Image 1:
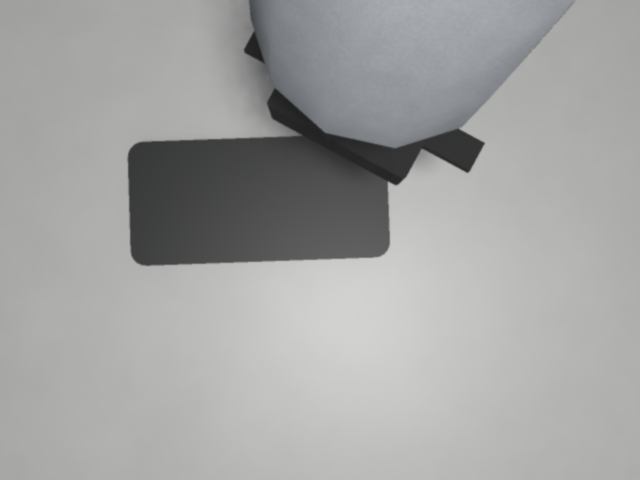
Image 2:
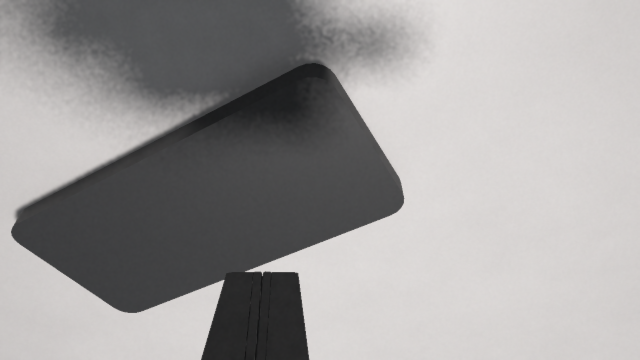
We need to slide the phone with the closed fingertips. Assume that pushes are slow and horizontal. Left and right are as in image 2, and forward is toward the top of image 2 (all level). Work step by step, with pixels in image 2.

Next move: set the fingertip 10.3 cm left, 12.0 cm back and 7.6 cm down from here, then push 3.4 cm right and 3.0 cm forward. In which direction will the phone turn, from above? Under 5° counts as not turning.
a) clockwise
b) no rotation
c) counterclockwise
Center of mass: [205, 211]
Path: [82, 305] to [135, 266]
Looking along the push, its line passes 0.2 cm right of the center of mass.
That leaves almost no lever to turn it.
Answer: b
